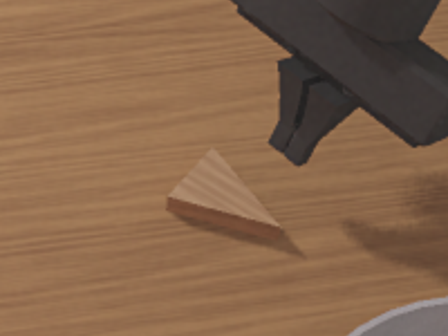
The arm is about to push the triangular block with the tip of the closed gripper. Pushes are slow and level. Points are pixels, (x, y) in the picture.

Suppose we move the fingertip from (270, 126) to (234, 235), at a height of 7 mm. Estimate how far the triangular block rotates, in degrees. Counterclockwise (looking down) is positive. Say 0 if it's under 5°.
-35
